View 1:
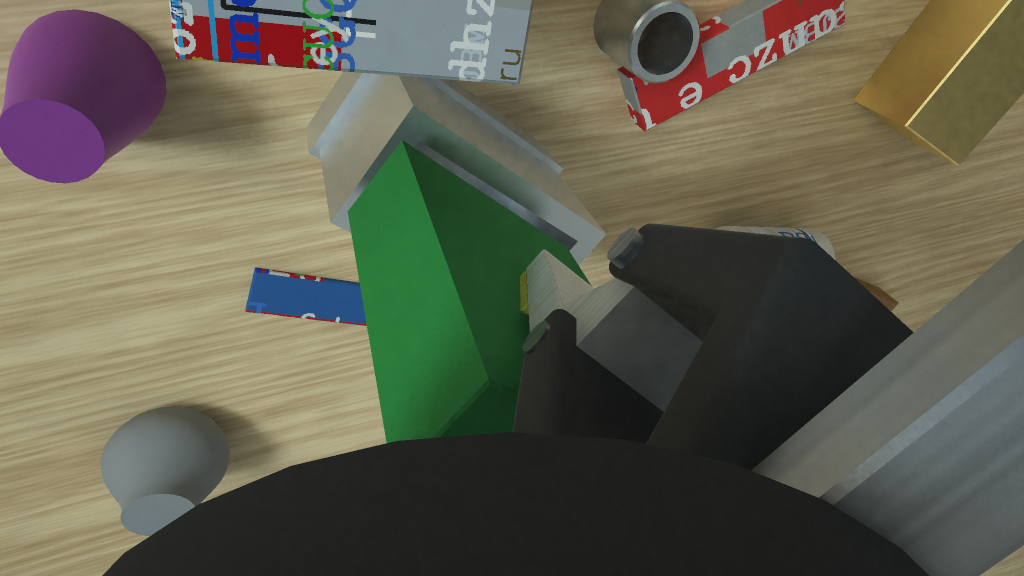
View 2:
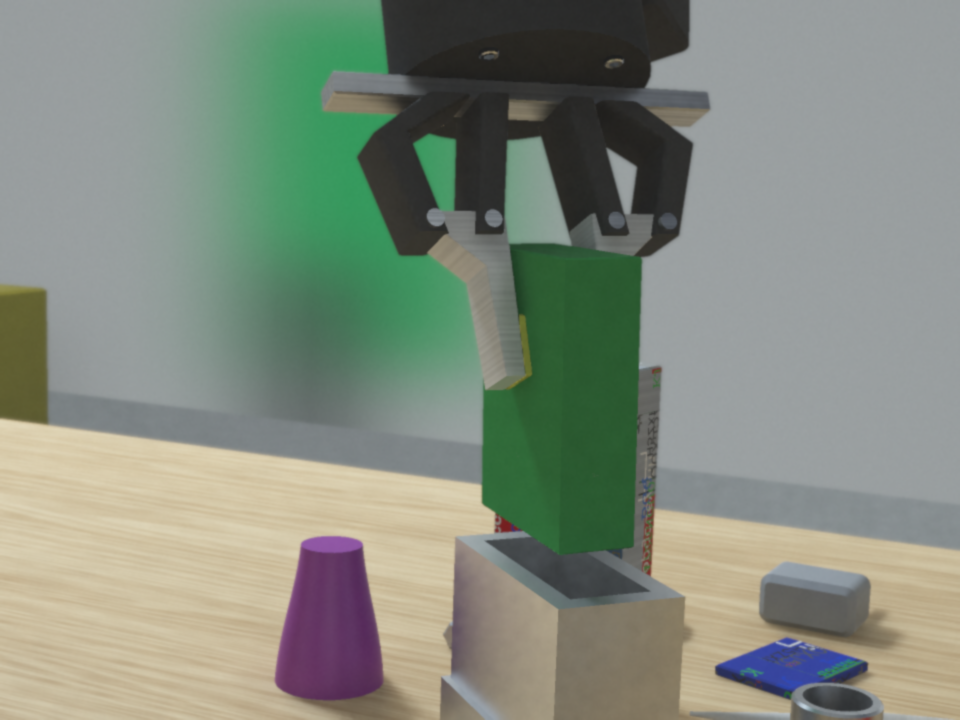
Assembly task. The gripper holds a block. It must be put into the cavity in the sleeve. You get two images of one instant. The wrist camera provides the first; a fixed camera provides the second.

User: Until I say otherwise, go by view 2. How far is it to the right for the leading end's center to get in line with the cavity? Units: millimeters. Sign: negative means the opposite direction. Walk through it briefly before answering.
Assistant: Leading end at (553, 525), cavity at (562, 564)
Gap along the axis ≈ 8.0 mm
Pushed straight in, it lands at (552, 556)
Its miss has a component of 11.1 px to the left
Scale that way ≈ 3.96 px/mm
Offset = 11.1 / 3.96 = 2.8 mm
Final answer: 2.8
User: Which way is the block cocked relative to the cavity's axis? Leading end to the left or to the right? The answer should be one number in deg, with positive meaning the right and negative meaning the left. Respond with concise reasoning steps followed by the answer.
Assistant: Leading end at (553, 525)
50 mm back along its center line: (557, 330)
If it were straight, that would be at (561, 330)
The difference has a component of 4.0 px to the left
At about 4.02 px/mm, that's 4.0 / 4.02 = 1.0 mm
Its rear end leans asin(1.0 / 50) = 1° that way, so its leading end points to the right
Final answer: 1
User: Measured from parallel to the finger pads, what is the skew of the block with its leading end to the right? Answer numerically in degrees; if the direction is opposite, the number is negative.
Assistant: 1
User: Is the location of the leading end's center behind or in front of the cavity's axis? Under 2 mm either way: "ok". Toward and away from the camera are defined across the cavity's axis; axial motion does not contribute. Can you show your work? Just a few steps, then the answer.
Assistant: View 2: leading end at (553, 525), cavity at (562, 564)
View 1: leading end at (465, 230), cavity at (480, 229)
Let g be the gap along the axis, d the offset away from view 2's camera, and s the offset to the right in view 2
s ≈ -2.8 mm
In view 2 it looks 9.7 mm out along the axis: 0.96 g + 0.28 d = 9.7
In view 1 it looks -1.3 mm out along the axis: 0.57 g - 0.82 d - 0.03 s = -1.3
Solving: g = 8.0 mm, d = 7.2 mm
Final answer: behind
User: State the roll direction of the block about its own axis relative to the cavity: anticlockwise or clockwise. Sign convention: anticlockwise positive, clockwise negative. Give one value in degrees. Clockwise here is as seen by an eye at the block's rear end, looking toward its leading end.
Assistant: -1
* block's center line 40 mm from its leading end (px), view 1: (514, 343)
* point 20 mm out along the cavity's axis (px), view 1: (503, 274)
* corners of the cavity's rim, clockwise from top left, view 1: (419, 141), (578, 241), (528, 298), (366, 214)
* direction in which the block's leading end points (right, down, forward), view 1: [-0.29, -0.59, 0.76]
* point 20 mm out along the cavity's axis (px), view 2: (566, 486)
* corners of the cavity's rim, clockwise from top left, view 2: (483, 540), (556, 534), (651, 591), (570, 599)
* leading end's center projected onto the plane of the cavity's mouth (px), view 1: (457, 213)
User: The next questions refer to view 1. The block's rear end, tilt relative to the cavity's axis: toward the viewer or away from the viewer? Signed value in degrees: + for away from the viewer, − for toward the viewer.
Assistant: 0
